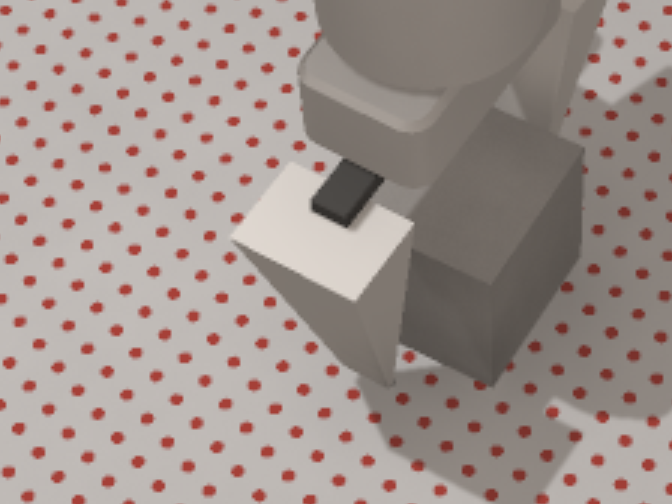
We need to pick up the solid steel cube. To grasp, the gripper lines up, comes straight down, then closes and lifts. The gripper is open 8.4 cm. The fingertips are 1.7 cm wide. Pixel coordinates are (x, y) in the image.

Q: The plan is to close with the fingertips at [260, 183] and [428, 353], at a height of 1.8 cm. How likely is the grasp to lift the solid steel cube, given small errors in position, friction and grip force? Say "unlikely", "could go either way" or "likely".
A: unlikely
